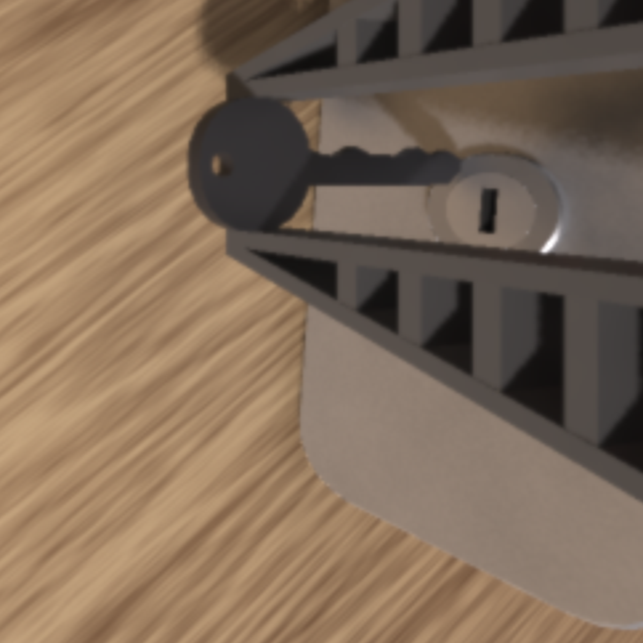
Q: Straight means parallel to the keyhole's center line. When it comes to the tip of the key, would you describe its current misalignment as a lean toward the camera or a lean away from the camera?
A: Toward

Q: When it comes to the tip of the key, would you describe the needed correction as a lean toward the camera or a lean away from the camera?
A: Away

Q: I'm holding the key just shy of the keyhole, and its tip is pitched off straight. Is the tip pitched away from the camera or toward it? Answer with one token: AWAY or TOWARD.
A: TOWARD

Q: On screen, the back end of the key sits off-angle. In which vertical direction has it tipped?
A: Down

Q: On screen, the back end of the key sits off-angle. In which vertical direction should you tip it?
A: Up

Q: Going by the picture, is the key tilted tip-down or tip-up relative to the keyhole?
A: tip-up

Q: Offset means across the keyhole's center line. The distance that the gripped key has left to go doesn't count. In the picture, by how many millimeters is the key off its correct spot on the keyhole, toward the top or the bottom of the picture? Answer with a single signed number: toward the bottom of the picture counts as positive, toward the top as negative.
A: -8 mm

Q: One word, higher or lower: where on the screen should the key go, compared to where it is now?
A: lower

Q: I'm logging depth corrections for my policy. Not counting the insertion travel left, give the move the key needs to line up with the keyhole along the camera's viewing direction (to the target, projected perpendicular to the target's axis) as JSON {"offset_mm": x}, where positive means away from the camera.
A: {"offset_mm": -5}

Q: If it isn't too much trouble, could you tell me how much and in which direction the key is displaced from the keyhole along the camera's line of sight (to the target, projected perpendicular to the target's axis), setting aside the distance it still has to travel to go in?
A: 5 mm away from the camera
